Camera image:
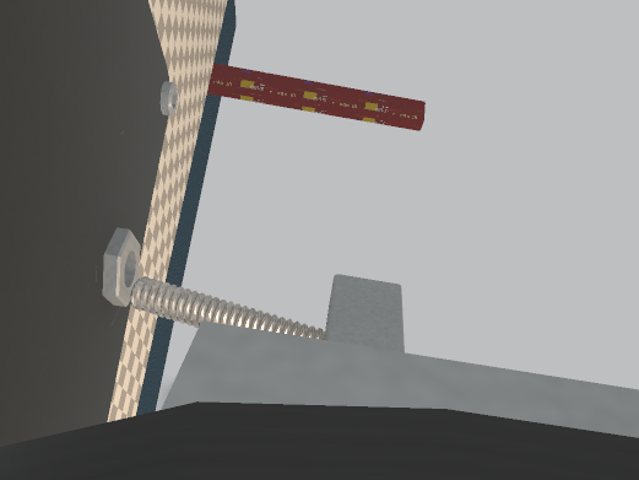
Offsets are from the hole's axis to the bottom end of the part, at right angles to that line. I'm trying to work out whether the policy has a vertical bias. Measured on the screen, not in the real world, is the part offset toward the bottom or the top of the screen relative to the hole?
Bottom
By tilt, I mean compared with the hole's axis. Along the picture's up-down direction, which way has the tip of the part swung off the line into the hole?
Upward
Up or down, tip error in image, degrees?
Up 8°
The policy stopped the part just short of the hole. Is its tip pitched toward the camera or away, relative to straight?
Its tip is pitched away from the camera.
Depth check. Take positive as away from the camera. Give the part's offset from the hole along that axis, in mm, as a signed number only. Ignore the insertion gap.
-3.6
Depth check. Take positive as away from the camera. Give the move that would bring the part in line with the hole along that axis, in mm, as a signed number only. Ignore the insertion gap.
+3.6
